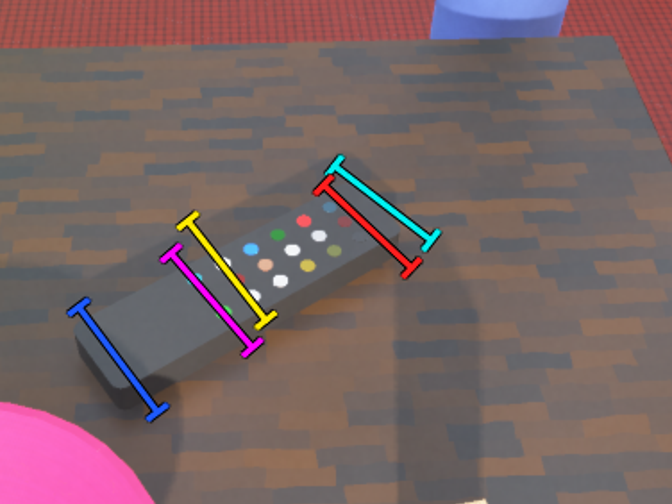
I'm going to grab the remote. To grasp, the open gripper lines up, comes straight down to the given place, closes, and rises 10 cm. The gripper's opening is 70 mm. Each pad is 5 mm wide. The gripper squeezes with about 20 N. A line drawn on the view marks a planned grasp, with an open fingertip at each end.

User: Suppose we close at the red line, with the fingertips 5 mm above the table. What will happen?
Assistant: It's held firmly, and lifts cleanly.
